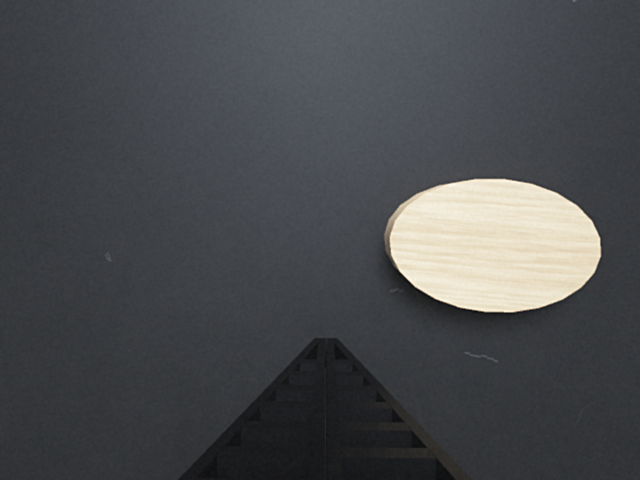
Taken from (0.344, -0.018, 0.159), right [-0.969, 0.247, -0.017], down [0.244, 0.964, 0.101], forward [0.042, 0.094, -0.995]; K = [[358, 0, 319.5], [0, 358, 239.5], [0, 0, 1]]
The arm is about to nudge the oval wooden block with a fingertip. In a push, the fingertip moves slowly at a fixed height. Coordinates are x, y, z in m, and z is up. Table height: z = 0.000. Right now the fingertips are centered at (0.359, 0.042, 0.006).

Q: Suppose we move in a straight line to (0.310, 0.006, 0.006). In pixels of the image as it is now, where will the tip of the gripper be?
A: (416, 239)

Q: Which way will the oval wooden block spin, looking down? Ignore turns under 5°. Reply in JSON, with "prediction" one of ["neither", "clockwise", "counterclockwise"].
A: {"prediction": "clockwise"}

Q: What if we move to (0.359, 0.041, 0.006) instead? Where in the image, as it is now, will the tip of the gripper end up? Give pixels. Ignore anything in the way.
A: (325, 343)

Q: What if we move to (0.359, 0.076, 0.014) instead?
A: (345, 427)
